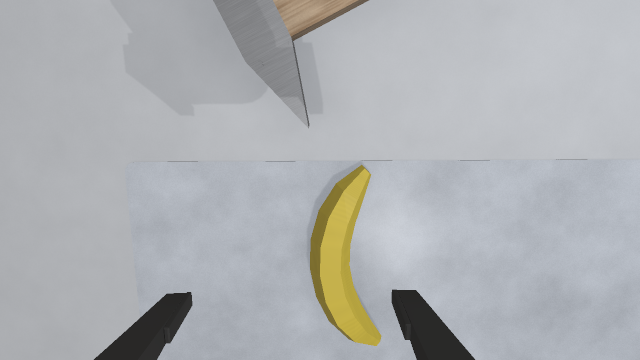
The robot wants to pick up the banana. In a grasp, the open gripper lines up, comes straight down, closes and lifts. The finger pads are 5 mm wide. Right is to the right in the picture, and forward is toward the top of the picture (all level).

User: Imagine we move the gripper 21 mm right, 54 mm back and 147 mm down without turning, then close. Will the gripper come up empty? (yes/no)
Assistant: no
